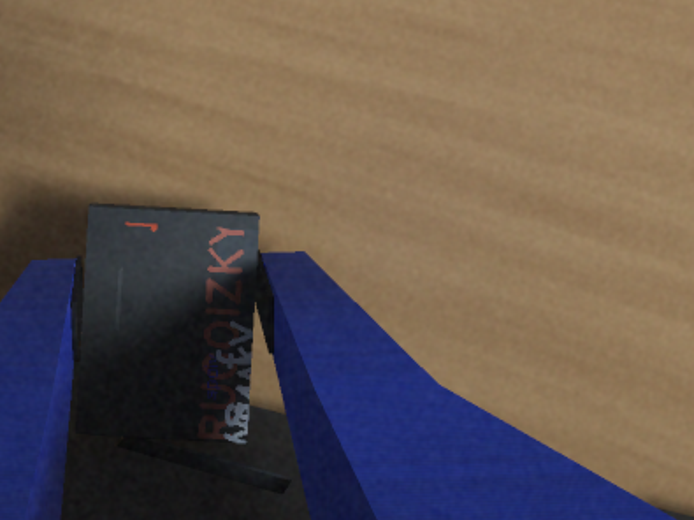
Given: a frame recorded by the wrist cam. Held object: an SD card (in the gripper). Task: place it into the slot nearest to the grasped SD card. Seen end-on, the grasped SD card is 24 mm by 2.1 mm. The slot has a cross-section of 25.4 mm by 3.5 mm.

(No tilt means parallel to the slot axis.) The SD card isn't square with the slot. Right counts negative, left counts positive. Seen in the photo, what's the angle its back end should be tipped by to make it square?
5°

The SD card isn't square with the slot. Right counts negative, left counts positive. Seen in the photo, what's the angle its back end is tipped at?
-5°

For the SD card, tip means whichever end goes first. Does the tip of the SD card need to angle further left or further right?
Further right

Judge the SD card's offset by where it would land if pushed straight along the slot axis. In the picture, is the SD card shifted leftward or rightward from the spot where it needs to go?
It's shifted leftward.

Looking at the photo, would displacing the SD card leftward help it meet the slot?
No

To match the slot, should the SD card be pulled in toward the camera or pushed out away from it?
Pulled in

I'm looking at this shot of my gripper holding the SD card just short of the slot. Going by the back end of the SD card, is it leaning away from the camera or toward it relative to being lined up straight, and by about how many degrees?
Away from the camera, 10°

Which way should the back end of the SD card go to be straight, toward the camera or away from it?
Toward the camera, by 10°.

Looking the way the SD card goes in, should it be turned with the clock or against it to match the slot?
With it
